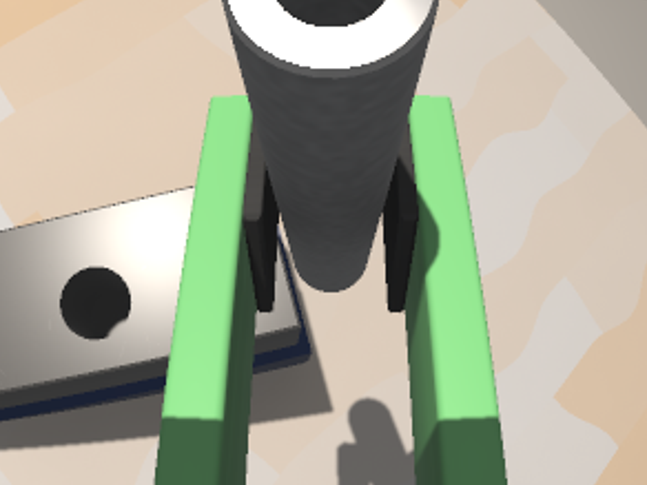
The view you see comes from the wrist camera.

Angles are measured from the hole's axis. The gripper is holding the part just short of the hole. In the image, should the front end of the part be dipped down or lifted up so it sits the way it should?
down
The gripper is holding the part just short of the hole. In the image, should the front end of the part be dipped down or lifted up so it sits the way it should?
down
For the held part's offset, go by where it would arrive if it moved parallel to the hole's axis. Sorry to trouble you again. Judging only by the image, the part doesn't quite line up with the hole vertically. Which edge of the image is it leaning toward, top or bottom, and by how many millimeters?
Top, 3.6 mm
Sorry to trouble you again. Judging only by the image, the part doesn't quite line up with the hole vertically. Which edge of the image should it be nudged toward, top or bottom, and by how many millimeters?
Bottom, 3.6 mm
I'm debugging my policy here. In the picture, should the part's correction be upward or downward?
Downward
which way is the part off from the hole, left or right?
right
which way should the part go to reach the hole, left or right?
left
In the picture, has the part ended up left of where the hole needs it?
No
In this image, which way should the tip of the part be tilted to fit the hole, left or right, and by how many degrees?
Left, 4 degrees
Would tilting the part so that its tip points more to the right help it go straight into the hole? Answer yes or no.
no
